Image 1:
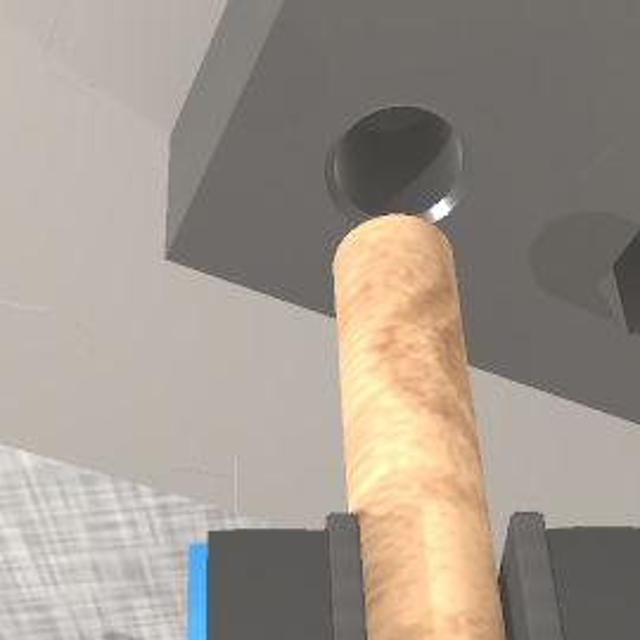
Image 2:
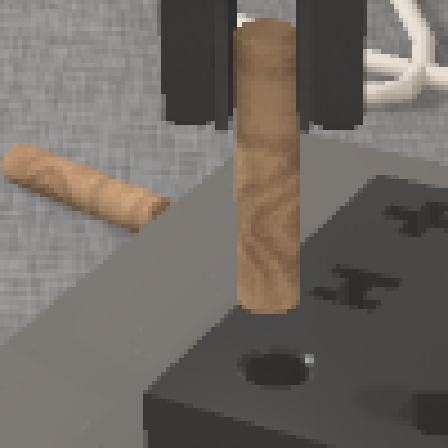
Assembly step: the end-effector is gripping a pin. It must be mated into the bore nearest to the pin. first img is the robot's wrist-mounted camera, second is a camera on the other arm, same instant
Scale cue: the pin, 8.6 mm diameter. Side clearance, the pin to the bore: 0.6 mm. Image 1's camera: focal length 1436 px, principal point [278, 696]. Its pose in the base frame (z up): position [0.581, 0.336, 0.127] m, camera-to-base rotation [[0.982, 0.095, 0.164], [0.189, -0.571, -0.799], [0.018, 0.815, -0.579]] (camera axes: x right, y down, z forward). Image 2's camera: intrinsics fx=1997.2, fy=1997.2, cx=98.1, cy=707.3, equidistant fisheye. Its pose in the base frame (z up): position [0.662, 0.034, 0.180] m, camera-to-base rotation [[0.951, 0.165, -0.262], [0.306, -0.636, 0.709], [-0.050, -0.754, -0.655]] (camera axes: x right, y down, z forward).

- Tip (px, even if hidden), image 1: [392, 259]
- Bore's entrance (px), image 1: [398, 170]
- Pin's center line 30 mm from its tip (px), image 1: [424, 577]
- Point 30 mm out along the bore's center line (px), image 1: [429, 450]
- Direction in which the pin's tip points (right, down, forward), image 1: [-0.02, -0.82, 0.58]
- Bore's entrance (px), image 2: [276, 366]
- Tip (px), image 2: [268, 301]
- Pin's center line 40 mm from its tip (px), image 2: [266, 38]
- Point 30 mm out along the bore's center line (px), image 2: [276, 178]
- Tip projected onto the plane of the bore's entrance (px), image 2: [268, 366]
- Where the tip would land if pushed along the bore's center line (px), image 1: [383, 170]
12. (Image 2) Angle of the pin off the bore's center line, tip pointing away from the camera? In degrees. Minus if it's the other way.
0
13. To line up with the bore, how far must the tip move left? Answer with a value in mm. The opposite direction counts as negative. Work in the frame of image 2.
-1.2
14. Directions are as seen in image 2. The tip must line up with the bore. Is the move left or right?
Right
